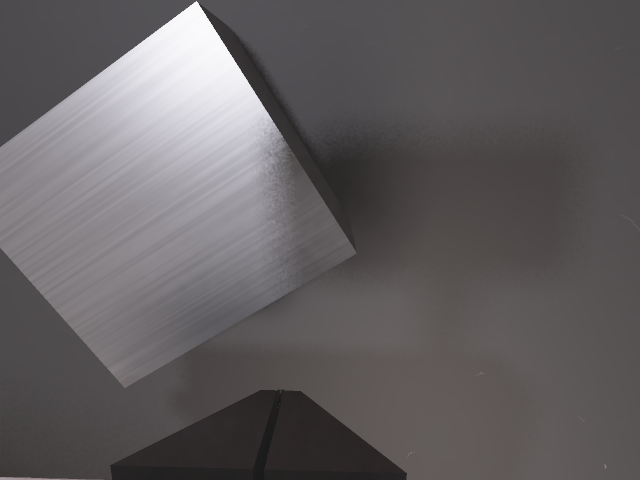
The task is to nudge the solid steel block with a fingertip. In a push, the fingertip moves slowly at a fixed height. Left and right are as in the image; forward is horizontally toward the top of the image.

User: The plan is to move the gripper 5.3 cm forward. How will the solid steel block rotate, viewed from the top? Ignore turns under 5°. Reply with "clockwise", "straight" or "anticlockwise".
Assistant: anticlockwise
